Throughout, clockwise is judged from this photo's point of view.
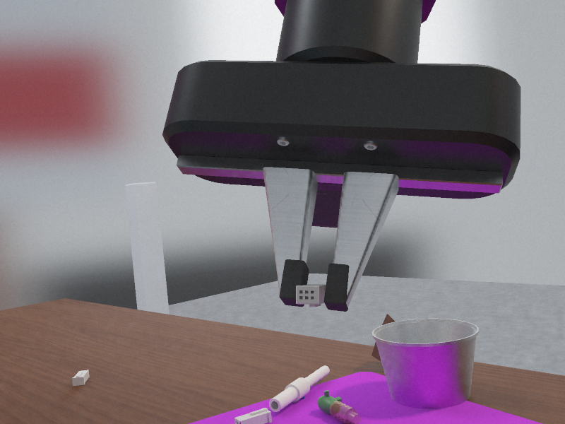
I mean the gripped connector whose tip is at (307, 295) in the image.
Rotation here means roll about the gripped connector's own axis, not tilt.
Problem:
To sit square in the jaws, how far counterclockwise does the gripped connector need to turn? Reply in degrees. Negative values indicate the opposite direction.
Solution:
-5
